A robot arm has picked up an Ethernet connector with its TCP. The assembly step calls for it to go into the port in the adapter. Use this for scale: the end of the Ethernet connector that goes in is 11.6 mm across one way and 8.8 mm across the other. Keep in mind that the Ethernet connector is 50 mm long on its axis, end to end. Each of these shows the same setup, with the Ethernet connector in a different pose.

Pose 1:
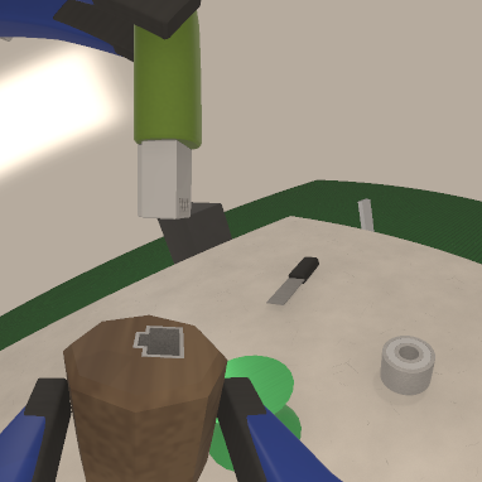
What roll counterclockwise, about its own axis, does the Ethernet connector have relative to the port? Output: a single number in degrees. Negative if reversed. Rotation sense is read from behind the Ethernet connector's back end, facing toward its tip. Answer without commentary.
-16.7
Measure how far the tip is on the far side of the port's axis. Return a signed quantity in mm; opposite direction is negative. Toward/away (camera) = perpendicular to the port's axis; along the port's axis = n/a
+1.6
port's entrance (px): [163, 340]
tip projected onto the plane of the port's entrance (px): [163, 337]
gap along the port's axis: 27.6 mm

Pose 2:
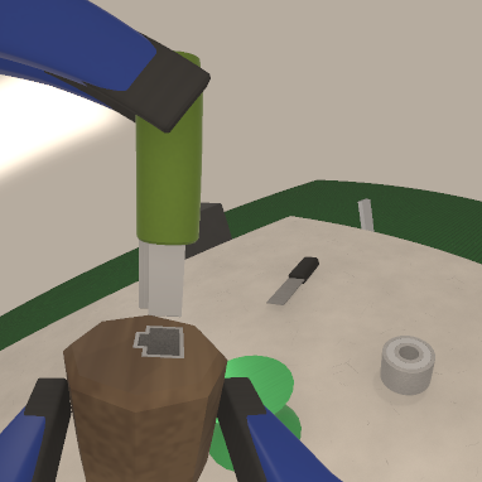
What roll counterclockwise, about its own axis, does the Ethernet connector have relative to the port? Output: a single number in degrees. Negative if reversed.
0.0
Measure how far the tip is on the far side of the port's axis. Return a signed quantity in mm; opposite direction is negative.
0.0
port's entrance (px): [163, 340]
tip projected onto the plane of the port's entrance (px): [163, 340]
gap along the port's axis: 8.9 mm
